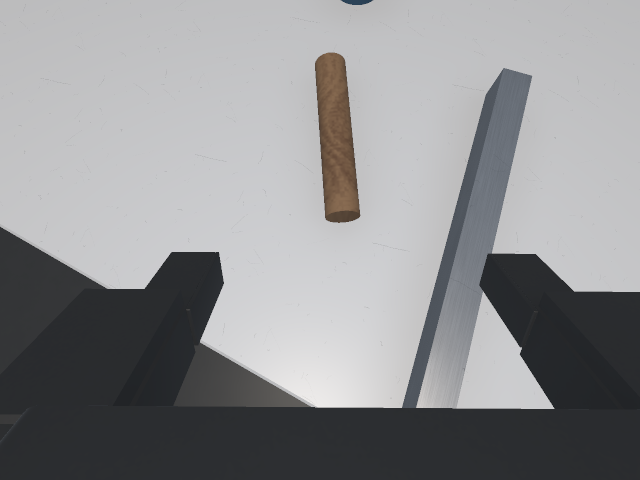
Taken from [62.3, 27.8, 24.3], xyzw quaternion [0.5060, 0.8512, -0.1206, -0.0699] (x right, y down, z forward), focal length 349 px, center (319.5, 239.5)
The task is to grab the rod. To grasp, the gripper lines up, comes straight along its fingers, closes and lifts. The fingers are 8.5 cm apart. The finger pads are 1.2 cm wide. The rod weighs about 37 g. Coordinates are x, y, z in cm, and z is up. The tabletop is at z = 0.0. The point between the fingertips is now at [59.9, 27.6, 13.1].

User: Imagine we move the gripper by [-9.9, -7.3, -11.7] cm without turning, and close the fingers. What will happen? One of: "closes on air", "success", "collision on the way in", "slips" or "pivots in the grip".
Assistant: success

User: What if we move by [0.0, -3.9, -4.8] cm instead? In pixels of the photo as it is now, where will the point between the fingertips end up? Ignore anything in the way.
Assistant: [270, 250]

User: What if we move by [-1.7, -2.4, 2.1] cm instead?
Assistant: [310, 162]

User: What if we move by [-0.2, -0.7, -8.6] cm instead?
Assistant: [329, 289]

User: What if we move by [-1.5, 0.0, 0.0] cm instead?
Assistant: [371, 231]

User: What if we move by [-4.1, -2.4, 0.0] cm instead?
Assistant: [344, 139]

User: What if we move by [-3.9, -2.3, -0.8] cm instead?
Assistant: [342, 157]

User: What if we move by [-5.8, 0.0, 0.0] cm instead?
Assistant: [424, 131]
